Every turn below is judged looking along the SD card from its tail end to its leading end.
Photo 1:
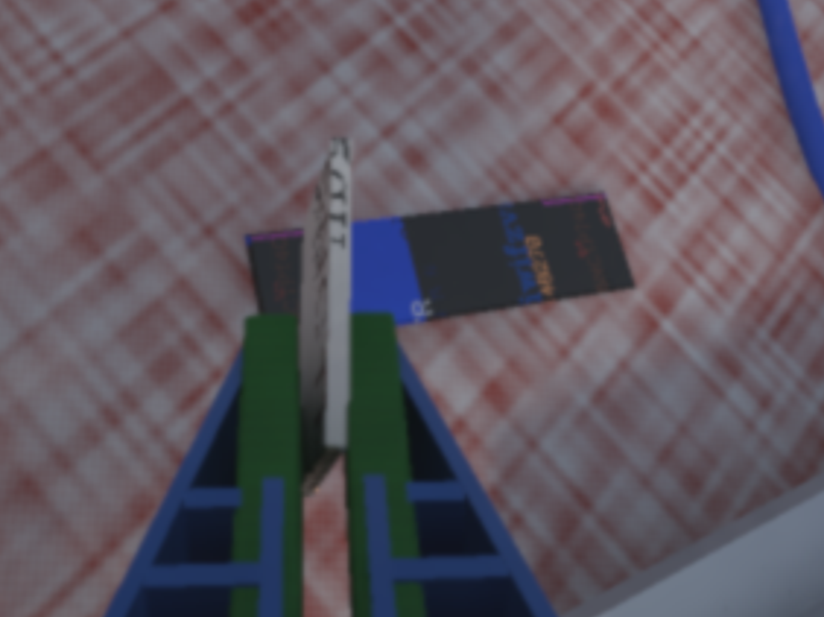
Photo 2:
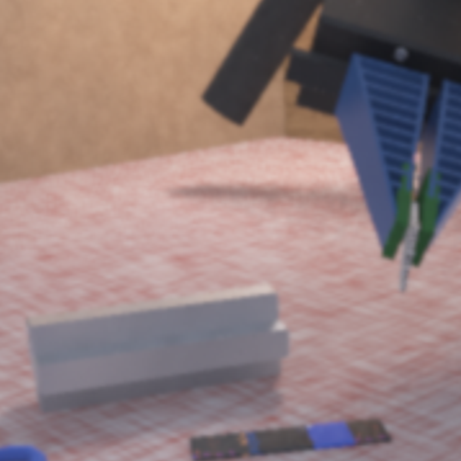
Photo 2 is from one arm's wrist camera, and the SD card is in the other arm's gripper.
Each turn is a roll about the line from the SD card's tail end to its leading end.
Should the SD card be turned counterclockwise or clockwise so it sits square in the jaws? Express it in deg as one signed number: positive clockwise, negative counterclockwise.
-9
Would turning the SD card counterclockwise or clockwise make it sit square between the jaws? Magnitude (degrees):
counterclockwise, 9°
